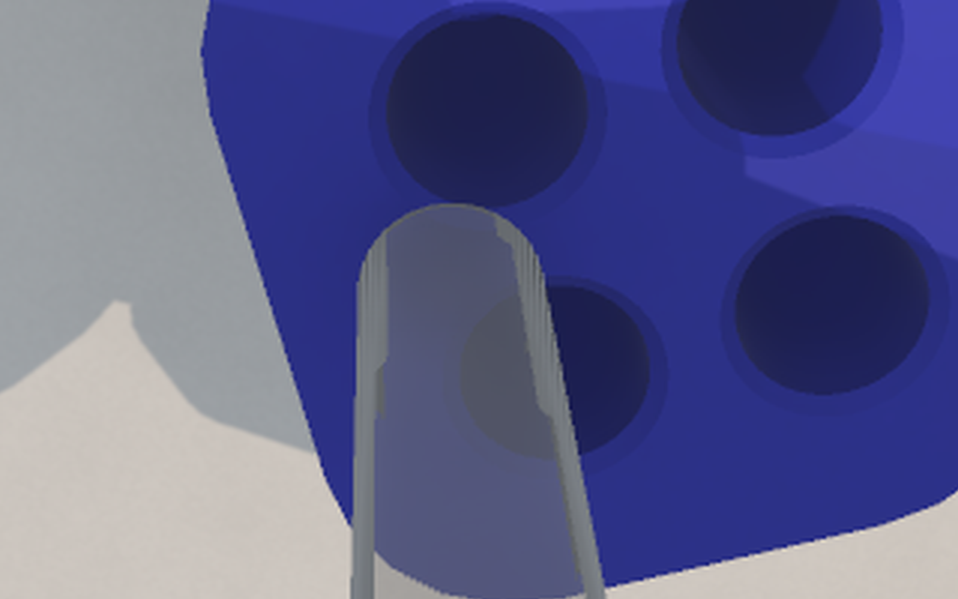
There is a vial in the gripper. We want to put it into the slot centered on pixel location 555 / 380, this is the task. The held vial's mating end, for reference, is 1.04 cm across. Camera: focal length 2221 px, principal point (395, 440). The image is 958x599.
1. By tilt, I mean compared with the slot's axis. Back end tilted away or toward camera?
toward

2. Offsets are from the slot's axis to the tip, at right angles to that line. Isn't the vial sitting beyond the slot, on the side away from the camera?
No

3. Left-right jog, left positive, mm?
-5.4 mm
